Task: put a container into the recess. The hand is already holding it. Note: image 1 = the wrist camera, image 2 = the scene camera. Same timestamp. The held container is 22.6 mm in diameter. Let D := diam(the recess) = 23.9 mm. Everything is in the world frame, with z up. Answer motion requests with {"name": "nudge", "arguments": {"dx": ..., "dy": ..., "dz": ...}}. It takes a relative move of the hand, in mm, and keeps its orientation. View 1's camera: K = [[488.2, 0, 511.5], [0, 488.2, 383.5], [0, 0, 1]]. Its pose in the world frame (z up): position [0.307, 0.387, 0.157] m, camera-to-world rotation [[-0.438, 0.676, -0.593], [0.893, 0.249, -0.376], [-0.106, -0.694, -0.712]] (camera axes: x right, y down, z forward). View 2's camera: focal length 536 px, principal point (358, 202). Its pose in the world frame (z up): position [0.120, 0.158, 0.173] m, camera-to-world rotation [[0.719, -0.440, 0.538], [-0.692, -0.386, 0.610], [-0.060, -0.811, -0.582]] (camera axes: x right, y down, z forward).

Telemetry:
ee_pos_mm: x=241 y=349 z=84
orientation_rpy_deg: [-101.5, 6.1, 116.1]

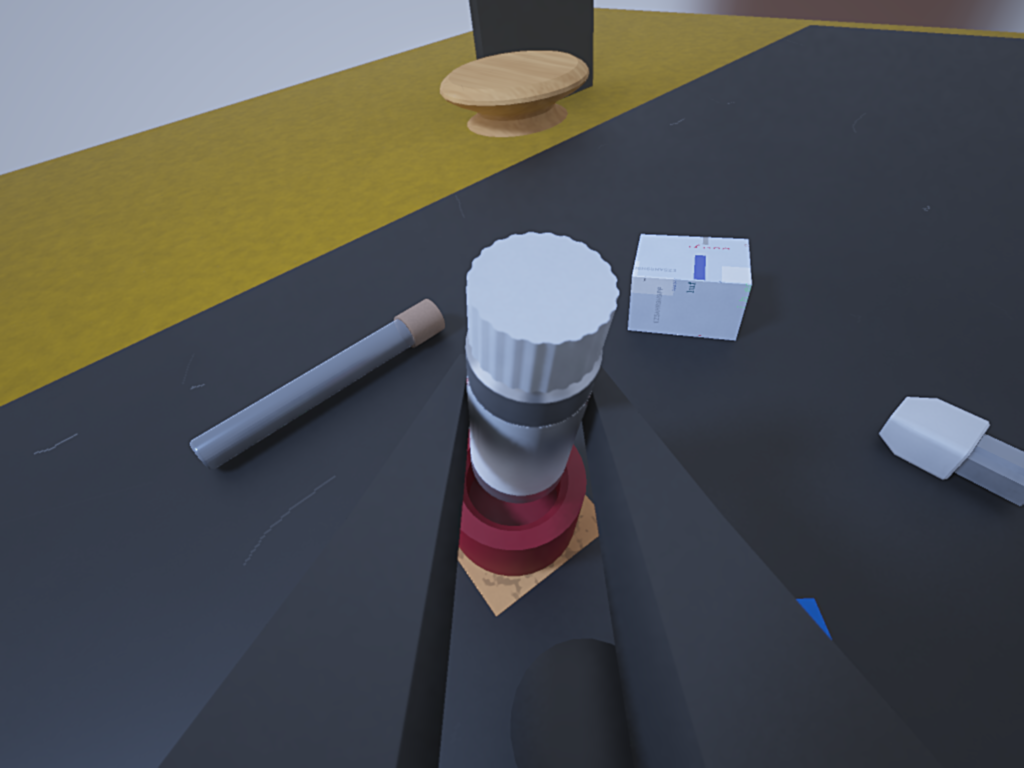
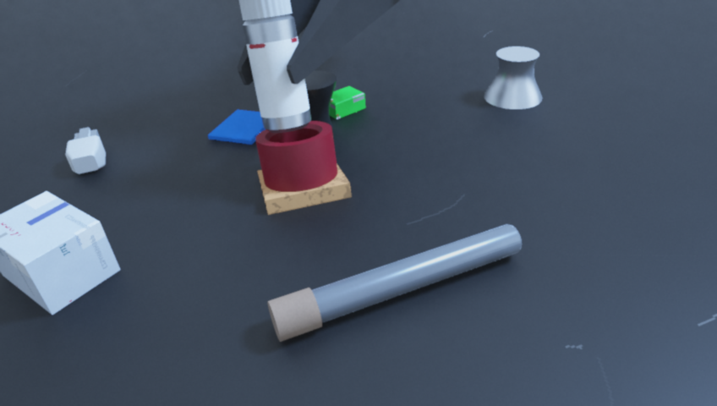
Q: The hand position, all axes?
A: x=241 y=349 z=84

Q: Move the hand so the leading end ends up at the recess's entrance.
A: {"name": "nudge", "arguments": {"dx": 2, "dy": -1, "dz": -4}}

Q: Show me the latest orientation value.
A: [-101.5, 6.1, 116.1]
